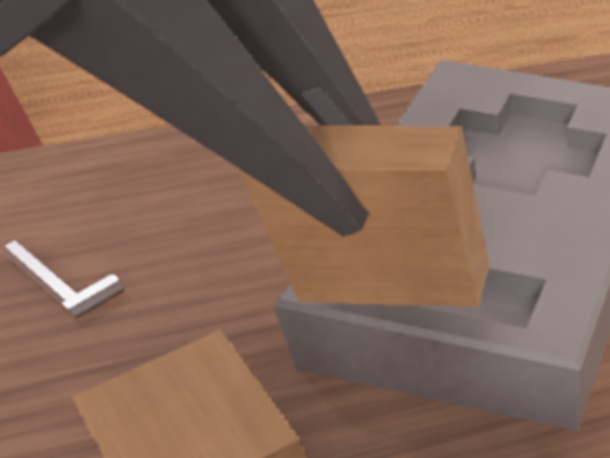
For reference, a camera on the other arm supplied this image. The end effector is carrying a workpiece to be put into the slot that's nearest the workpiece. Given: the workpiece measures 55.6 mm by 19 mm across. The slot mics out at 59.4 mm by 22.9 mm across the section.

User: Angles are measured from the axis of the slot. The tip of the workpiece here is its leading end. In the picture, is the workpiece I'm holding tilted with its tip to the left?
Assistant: No
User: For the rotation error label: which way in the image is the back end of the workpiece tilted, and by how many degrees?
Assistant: Left, 5°
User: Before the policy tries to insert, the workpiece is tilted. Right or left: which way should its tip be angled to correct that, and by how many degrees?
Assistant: Left, 5 degrees
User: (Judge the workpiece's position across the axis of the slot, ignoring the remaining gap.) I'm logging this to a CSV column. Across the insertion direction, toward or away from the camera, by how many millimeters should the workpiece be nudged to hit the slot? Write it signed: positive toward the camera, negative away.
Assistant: -6.7
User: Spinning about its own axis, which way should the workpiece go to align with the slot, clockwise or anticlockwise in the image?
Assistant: It should go clockwise.
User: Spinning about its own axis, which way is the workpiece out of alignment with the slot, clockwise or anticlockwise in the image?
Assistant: It's out anticlockwise.
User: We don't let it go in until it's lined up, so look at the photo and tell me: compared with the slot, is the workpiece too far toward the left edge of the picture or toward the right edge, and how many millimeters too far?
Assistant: Toward the left edge, 16.0 mm
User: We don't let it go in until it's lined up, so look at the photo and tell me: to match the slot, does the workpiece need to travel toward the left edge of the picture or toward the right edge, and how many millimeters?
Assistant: Toward the right edge, 16.0 mm
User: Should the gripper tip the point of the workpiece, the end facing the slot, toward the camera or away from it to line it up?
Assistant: Away from it
